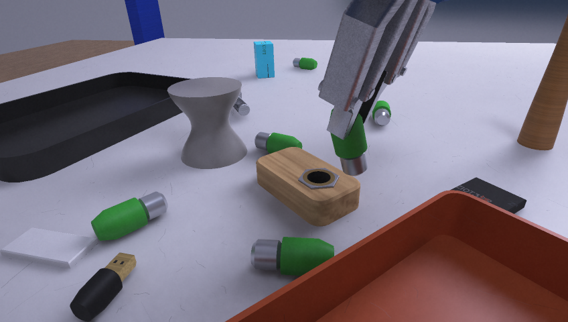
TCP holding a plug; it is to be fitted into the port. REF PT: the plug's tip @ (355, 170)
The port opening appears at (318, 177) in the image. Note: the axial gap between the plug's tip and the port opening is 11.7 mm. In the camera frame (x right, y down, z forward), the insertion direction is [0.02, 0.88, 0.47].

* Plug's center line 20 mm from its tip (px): (349, 139)
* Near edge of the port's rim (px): (317, 183)
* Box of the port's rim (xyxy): [307, 171, 330, 183]
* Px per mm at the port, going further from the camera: 0.9
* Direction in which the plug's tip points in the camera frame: [0.27, 0.82, 0.50]
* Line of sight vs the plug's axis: 55°
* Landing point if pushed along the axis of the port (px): (354, 188)
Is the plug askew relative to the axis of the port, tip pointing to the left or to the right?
Right
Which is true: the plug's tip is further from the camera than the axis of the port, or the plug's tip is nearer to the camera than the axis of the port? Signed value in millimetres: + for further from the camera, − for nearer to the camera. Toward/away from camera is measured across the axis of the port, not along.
-10
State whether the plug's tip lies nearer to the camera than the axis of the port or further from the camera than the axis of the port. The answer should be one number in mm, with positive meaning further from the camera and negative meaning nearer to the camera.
-10
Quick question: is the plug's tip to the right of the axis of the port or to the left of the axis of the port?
Right
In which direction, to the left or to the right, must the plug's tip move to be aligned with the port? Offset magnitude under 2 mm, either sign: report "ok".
Left
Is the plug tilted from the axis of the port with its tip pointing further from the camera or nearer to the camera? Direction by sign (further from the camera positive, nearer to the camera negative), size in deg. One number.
+6
